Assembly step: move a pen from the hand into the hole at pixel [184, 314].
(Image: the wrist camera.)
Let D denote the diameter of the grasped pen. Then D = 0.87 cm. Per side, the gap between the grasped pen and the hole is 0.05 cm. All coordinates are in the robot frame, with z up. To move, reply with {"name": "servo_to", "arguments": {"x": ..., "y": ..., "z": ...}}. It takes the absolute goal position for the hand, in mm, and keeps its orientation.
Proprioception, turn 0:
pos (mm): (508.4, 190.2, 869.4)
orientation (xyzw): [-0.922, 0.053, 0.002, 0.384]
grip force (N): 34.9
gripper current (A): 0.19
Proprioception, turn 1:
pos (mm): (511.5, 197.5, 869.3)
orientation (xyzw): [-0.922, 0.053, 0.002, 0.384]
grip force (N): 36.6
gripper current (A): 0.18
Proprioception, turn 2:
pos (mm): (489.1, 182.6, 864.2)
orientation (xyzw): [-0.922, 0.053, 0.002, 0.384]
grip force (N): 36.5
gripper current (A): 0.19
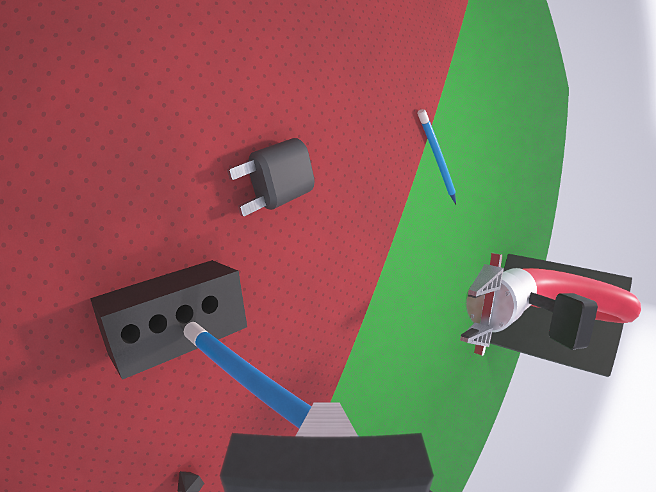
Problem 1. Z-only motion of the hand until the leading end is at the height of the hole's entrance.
{"name": "servo_to", "arguments": {"x": 489.1, "y": 182.6, "z": 860.3}}
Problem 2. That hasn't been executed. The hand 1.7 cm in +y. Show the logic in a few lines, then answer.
Now at (489.1, 182.6, 864.2)
Move by (0.0, 17.0, 0.0)
x: 489.1 + 0.0 = 489.1
y: 182.6 + 17.0 = 199.6
z: 864.2 + 0.0 = 864.2
Answer: {"name": "servo_to", "arguments": {"x": 489.1, "y": 199.6, "z": 864.2}}
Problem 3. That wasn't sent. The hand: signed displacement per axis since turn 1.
(-22.4, -14.9, -5.1)
